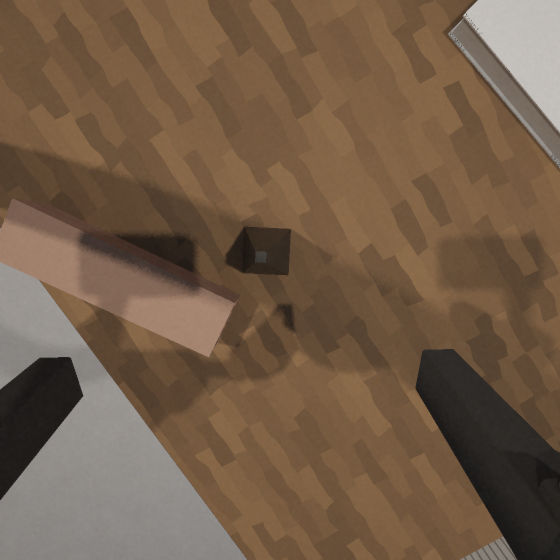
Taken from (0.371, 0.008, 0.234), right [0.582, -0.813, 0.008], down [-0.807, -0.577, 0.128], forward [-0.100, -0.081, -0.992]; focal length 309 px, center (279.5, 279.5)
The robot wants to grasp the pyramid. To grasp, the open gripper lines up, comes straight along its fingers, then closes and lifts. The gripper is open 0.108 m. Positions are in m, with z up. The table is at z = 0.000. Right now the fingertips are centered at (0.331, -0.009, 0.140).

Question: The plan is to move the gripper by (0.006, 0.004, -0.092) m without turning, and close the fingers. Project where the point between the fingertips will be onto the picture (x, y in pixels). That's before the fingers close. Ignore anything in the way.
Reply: (262, 298)

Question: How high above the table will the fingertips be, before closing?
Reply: 0.048 m

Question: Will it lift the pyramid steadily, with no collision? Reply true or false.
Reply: false

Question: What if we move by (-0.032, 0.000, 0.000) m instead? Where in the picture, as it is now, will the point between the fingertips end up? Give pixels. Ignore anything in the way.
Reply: (193, 449)

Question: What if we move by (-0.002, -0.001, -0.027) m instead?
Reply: (253, 349)

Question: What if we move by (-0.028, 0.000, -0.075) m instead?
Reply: (232, 356)

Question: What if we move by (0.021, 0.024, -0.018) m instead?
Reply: (232, 271)

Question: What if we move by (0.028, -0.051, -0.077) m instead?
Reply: (363, 327)

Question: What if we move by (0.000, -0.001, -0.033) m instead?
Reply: (258, 342)

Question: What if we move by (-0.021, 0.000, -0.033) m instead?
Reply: (227, 380)

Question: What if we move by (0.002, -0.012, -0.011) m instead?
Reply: (282, 377)
